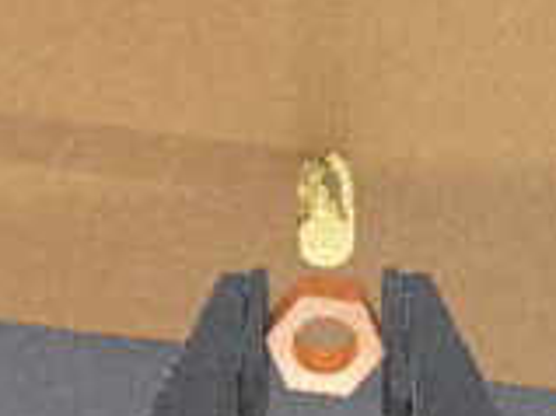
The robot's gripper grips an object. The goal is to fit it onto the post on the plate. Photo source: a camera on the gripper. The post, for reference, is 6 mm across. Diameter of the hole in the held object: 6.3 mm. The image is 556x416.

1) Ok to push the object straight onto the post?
Yes. It's lined up and straight, so guide it straight on.
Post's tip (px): (326, 242)
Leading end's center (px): (325, 321)
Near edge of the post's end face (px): (326, 217)
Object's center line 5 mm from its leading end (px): (325, 345)
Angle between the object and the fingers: 0°
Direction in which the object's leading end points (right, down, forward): [0.00, -0.47, 0.88]
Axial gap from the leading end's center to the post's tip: 17.6 mm
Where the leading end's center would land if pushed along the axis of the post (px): (325, 243)
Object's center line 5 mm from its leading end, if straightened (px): (325, 345)
